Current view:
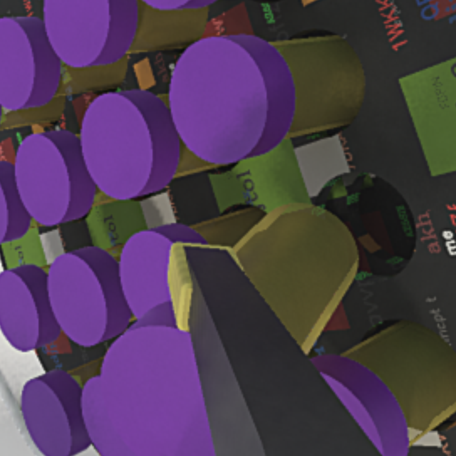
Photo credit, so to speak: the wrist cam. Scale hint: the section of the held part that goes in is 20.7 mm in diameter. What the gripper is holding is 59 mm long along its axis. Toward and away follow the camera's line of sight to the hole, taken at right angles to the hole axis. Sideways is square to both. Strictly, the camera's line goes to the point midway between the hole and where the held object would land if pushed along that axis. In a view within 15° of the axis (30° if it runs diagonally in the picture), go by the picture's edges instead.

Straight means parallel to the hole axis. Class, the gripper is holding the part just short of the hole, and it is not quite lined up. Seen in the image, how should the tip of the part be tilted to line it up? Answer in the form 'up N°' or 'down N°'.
down 13°
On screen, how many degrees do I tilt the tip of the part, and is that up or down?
13°, down
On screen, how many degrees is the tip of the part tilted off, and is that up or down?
13°, up
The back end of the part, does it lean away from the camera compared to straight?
No
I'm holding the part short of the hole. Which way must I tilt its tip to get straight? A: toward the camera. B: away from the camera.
A
